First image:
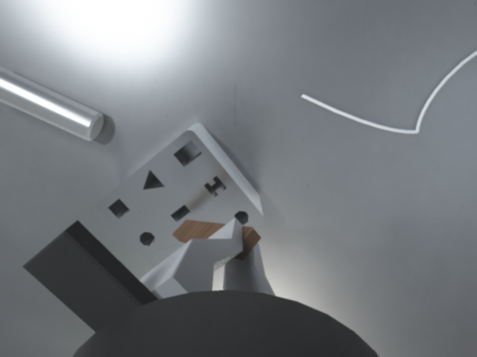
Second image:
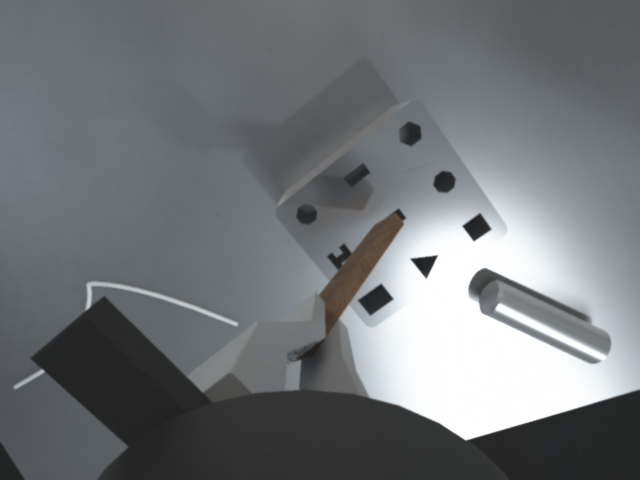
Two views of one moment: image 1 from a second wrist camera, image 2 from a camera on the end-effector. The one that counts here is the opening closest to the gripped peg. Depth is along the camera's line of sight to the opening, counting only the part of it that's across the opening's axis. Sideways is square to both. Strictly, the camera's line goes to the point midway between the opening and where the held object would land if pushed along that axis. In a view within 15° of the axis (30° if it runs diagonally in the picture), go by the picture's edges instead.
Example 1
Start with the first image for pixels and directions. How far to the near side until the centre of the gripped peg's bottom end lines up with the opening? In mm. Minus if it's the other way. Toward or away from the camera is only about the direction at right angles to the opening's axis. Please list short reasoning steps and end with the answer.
The first image: leading end at [182, 230], opening at [180, 213]
The second image: leading end at [389, 223], opening at [392, 221]
Let g be the gap along the axis, d the offset away from the first image's camera, and s the offset to the right in the first image
s ≈ 6.1 mm
In the first image it looks 10.2 mm out along the axis: 0.4 g + 0.92 d - 0.03 s = 10.2
In the second image it looks 0.3 mm out along the axis: 0.27 g - 0.45 d - 0.85 s = 0.3
Solving: g = 22.7 mm, d = 1.4 mm
=> +1.4

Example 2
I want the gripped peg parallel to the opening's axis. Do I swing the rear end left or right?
Left

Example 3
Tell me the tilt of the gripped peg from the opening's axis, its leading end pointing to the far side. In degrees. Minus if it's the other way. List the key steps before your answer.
Leading end at [182, 230]
50 mm back along its center line: [209, 235]
If it were straight, that would be at [167, 267]
The difference has a component of 37.5 px to the near side
At about 1.6 px/mm, that's 37.5 / 1.6 = 23.4 mm
Its rear end leans asin(23.4 / 50) = 28° that way, so its leading end points to the far side
=> +28
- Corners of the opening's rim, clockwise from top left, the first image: [170, 215], [184, 204], [190, 211], [176, 222]
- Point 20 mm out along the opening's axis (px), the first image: [175, 223]
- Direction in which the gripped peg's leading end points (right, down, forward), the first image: [-0.47, 0.07, 0.88]
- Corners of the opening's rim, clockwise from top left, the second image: [377, 223], [398, 208], [406, 218], [385, 233]
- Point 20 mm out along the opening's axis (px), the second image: [398, 229]
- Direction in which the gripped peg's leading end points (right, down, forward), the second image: [0.47, -0.51, 0.72]
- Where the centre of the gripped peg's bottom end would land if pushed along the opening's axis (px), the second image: [383, 214]
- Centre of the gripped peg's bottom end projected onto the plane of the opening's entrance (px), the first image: [187, 218]

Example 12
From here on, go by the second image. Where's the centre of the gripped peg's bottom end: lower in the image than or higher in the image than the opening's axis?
Higher

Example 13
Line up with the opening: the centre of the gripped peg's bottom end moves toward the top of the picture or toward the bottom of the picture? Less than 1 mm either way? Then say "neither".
Down
